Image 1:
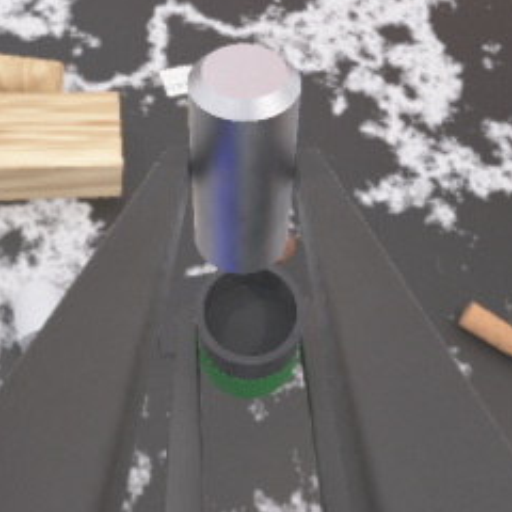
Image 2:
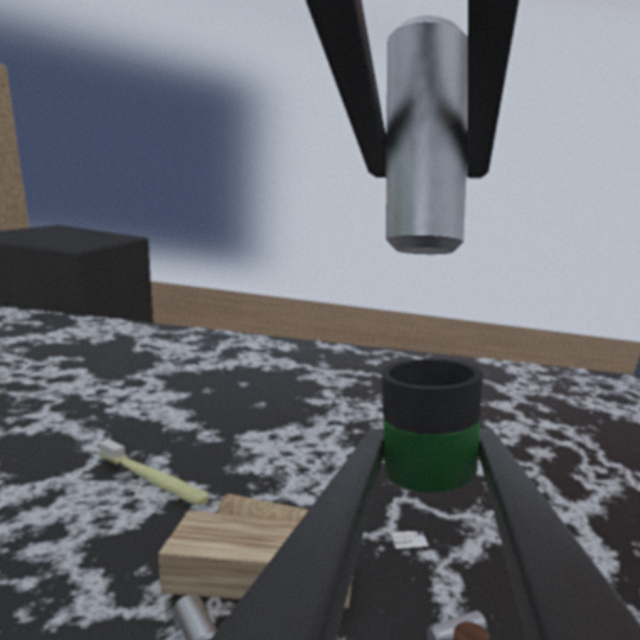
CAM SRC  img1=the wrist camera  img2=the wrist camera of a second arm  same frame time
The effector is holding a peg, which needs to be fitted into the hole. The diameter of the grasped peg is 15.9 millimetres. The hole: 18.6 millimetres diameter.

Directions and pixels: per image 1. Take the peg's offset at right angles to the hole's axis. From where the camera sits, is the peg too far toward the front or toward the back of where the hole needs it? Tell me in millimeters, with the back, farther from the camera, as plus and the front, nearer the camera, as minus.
+2.4 mm
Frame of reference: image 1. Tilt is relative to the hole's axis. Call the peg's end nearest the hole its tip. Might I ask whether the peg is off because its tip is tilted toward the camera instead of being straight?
Yes
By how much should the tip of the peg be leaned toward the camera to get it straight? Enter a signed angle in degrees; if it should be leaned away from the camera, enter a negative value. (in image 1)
-11°
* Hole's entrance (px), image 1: (250, 309)
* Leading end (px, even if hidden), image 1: (241, 242)
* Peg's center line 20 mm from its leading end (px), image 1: (242, 163)
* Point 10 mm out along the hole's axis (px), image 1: (250, 289)
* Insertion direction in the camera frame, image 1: [0.00, 0.57, 0.82]
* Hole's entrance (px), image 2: (432, 372)
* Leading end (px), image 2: (424, 251)
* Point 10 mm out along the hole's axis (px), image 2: (432, 326)
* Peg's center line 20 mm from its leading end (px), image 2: (427, 143)
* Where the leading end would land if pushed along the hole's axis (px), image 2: (424, 368)
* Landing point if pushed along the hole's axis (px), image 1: (240, 297)
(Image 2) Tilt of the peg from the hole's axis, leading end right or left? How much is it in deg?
1° left
